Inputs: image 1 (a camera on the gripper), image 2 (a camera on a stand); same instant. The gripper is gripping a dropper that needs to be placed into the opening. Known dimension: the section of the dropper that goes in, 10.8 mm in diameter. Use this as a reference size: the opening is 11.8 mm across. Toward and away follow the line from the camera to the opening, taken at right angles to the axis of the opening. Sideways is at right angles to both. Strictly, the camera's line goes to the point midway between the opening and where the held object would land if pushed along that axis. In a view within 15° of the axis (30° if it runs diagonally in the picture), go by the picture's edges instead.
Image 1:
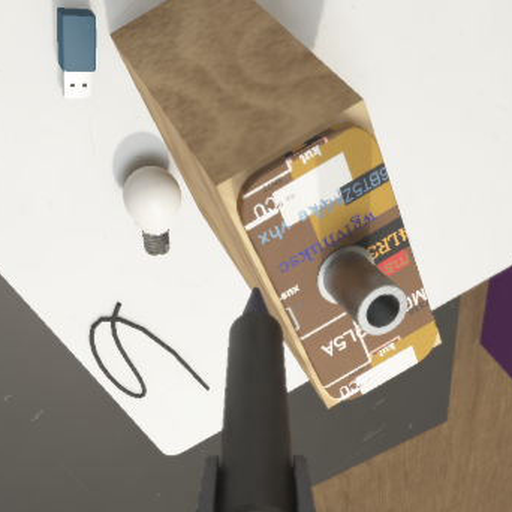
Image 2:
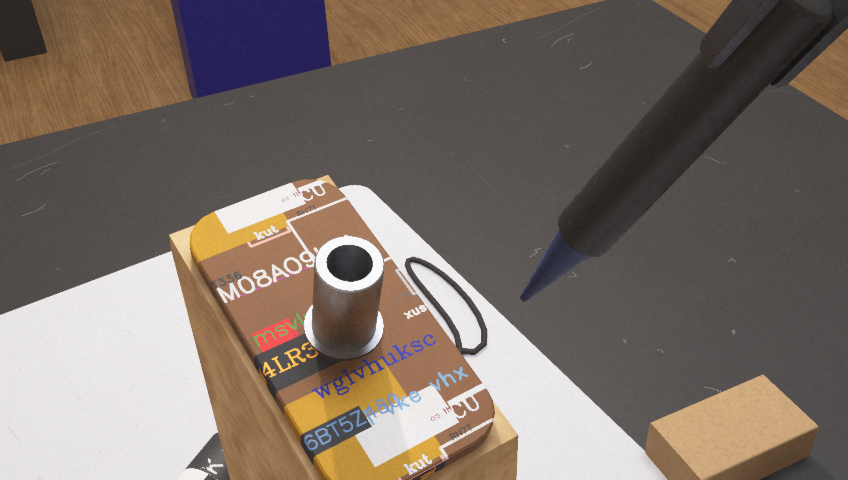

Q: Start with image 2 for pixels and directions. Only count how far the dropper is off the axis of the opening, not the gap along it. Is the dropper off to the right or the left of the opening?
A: It's off to the right.
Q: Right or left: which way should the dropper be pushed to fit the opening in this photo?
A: It should be pushed to the left.
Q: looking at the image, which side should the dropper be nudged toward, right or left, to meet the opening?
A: left
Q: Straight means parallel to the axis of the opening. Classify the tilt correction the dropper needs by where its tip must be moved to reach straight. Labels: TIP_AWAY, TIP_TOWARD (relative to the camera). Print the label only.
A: TIP_AWAY
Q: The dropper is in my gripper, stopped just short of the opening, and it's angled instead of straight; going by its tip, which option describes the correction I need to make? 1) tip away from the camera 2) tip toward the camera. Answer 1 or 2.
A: 1
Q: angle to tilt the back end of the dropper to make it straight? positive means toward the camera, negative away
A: +4°
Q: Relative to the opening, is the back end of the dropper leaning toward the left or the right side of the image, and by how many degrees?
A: Toward the right side, 17 degrees
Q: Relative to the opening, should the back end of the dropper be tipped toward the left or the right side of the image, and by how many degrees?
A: Toward the left side, 17 degrees
